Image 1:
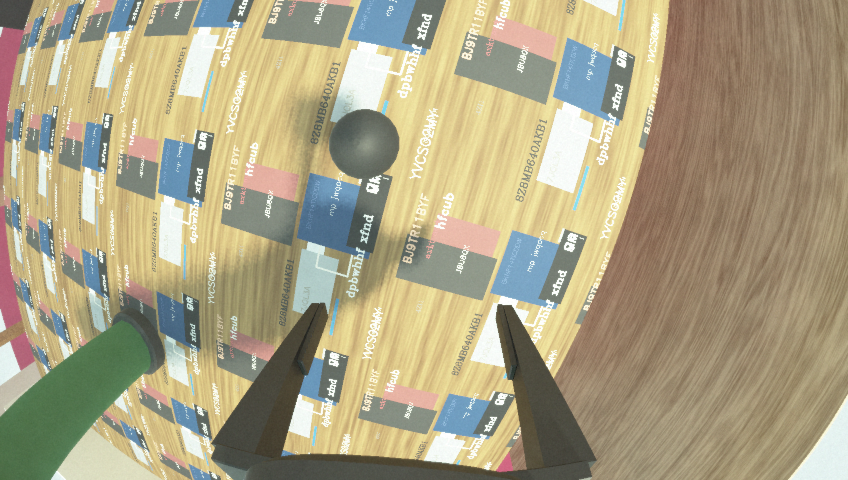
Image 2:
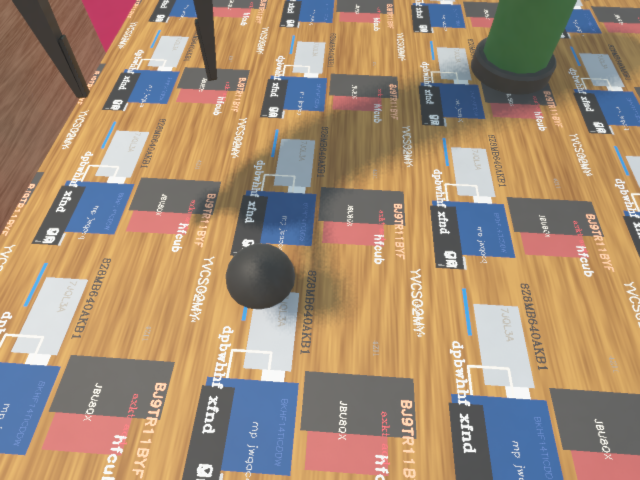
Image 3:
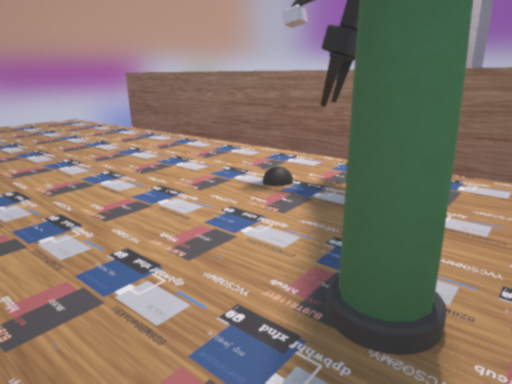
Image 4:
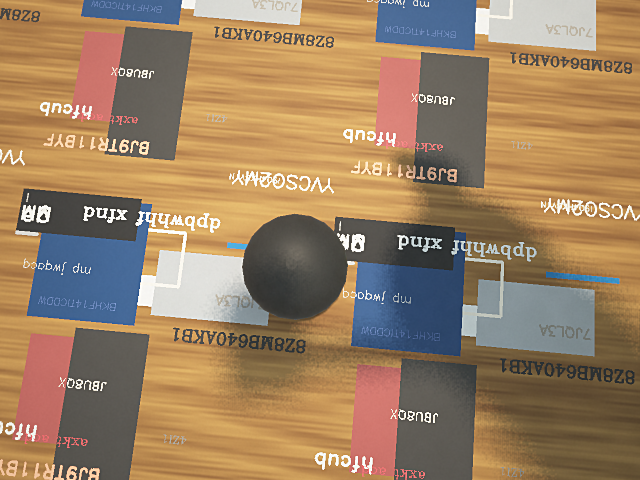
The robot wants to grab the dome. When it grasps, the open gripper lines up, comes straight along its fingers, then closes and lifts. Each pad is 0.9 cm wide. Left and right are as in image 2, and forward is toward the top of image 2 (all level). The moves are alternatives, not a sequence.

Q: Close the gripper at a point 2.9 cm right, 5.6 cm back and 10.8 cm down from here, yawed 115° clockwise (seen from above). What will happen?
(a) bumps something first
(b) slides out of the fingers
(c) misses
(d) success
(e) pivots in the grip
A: c

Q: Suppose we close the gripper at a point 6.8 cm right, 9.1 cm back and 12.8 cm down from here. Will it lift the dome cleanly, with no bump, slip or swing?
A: No.

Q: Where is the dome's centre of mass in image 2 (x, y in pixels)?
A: (259, 271)

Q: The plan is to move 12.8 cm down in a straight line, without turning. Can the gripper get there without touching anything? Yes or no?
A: Yes

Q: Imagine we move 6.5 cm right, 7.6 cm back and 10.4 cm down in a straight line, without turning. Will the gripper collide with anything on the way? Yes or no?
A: No

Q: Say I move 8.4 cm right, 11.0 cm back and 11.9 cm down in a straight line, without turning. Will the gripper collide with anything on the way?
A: No
